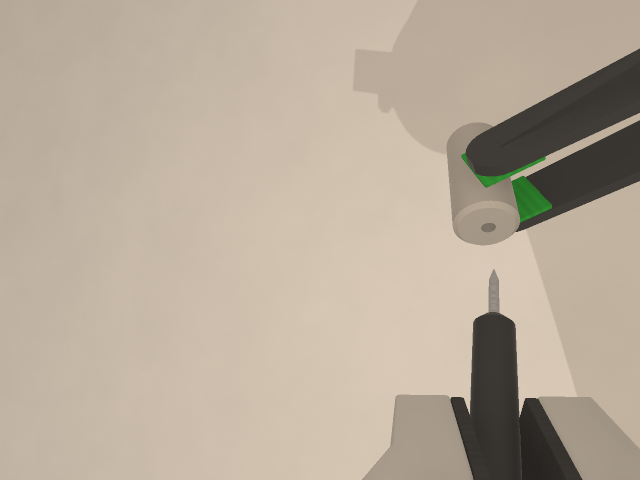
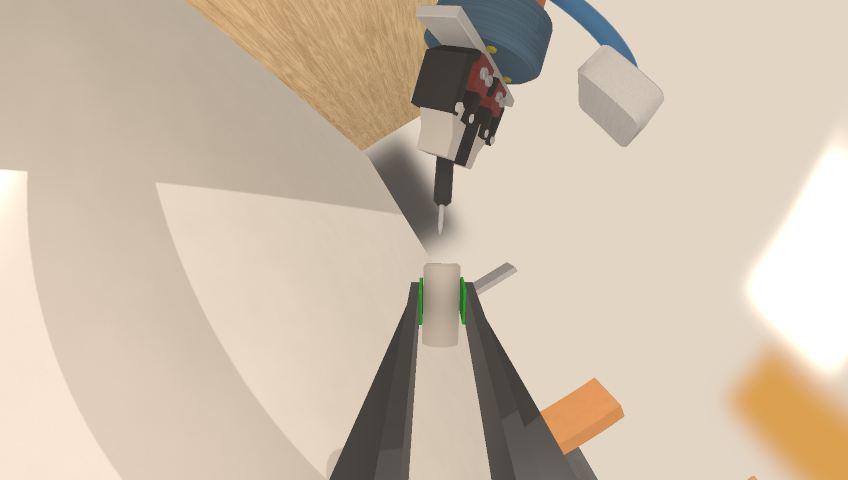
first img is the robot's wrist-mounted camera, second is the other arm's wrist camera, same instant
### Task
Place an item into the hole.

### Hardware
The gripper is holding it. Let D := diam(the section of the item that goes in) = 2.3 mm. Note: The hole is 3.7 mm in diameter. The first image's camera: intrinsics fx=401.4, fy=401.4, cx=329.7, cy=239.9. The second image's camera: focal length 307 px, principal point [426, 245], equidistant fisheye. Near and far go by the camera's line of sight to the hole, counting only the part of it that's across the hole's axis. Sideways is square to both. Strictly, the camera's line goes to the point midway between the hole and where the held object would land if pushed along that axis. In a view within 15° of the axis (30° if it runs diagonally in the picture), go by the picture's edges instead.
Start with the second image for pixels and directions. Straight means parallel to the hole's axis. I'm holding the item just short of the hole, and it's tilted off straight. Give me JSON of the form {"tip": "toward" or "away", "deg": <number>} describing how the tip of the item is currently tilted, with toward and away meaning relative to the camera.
{"tip": "toward", "deg": 6}
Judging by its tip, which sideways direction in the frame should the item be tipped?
Right
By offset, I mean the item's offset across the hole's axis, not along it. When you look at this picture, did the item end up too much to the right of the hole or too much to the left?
left
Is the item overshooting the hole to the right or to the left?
left
